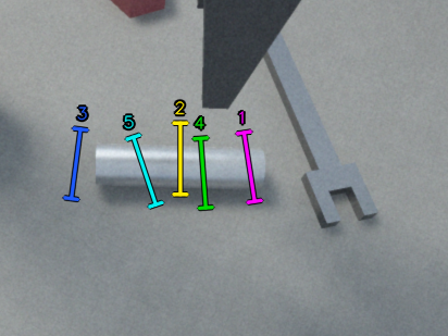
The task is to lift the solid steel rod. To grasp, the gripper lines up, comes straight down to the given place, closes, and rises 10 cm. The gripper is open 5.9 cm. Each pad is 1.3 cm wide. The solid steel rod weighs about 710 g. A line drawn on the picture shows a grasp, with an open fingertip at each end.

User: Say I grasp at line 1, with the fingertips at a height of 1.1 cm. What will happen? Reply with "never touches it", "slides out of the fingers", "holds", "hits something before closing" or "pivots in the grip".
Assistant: pivots in the grip
